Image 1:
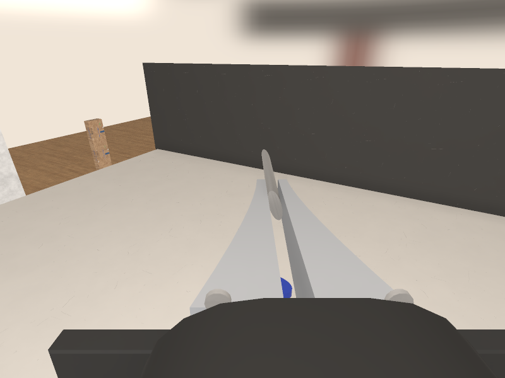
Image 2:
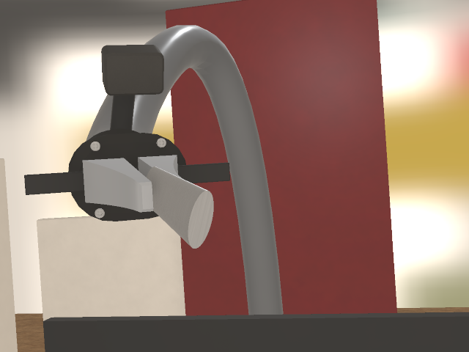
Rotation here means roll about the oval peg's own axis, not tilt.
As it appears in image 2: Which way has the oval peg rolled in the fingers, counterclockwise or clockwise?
Clockwise
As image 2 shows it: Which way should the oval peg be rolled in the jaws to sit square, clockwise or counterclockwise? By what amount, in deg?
Counterclockwise, 17°
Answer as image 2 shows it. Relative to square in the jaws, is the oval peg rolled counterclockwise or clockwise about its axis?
Clockwise
